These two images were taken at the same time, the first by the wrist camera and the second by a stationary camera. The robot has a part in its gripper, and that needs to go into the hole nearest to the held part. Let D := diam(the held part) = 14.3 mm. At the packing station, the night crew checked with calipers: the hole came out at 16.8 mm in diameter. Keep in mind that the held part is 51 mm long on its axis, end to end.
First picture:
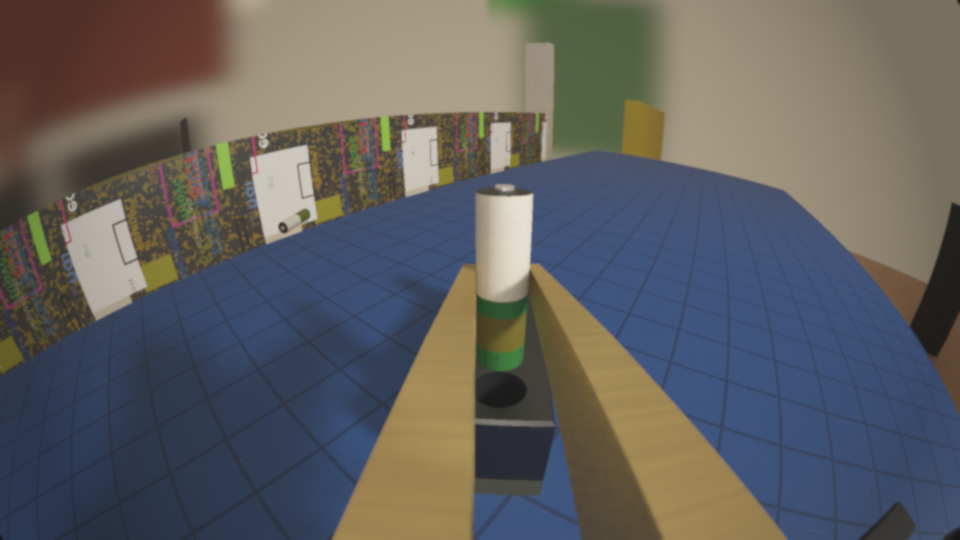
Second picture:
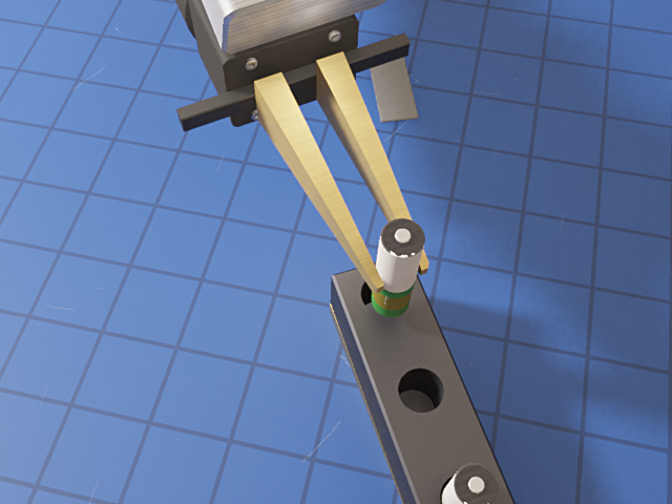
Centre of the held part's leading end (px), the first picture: [499, 357]
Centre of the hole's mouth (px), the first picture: [499, 388]
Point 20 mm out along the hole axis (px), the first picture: [501, 333]
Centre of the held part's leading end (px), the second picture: [390, 300]
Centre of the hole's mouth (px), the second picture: [382, 293]
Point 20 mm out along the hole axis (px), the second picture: [386, 271]

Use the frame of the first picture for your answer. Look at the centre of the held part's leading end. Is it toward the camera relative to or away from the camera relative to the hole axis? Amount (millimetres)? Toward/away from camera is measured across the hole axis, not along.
Away, 6.3 mm

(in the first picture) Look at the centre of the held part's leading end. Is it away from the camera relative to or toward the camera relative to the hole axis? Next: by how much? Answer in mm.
Away, 6.3 mm
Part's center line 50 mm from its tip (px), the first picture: [504, 190]
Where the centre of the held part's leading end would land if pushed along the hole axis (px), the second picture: [389, 307]
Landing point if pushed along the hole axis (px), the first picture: [498, 375]

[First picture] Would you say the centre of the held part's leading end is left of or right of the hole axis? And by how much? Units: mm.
Left, 0.3 mm
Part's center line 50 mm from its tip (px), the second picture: [402, 237]
